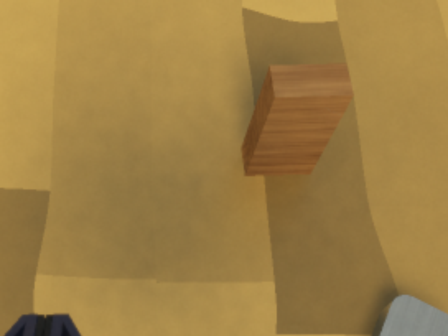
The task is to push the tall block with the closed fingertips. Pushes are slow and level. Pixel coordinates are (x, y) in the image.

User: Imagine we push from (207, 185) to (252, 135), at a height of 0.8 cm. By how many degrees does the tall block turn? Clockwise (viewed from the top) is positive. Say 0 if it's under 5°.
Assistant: 23
